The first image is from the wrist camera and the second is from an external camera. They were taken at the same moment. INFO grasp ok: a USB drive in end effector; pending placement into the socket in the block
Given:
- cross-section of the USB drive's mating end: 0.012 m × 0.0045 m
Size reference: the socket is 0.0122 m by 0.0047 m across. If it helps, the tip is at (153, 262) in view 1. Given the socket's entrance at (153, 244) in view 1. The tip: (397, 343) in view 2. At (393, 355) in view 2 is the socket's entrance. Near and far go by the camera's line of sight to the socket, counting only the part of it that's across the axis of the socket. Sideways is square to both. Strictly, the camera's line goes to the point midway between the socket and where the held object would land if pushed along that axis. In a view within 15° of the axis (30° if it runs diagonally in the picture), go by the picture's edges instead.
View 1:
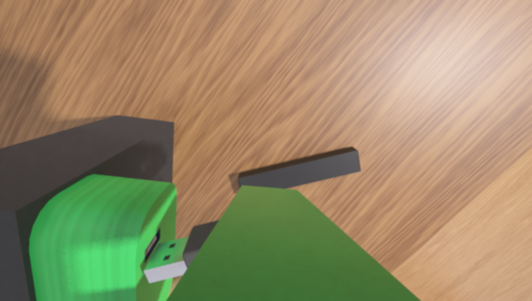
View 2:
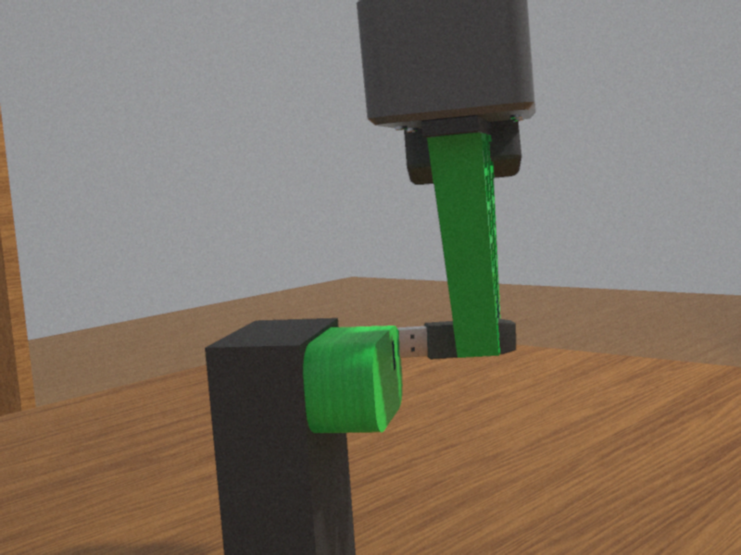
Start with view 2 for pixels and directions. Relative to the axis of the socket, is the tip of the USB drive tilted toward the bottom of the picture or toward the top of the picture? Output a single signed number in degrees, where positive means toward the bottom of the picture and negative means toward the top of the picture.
2
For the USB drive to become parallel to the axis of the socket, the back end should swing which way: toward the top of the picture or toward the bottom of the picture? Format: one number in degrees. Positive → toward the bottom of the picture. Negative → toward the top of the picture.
2
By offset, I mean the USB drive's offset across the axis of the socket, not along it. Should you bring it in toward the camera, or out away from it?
Out away from it
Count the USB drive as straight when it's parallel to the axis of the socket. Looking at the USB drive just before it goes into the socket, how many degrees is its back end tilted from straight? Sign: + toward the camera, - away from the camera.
-21°
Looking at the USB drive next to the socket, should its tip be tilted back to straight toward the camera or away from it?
Its tip should be tilted back away from the camera.
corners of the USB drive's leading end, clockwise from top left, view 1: (158, 243), (163, 254), (148, 283), (142, 271)
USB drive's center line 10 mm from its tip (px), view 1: (186, 254)
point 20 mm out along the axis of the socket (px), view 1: (216, 250)
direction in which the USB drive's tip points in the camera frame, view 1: [-0.97, 0.24, 0.01]
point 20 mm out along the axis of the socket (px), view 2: (441, 354)
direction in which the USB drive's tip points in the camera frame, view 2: [-0.99, 0.06, -0.15]
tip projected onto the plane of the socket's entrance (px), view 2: (392, 343)
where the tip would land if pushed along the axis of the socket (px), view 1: (145, 261)
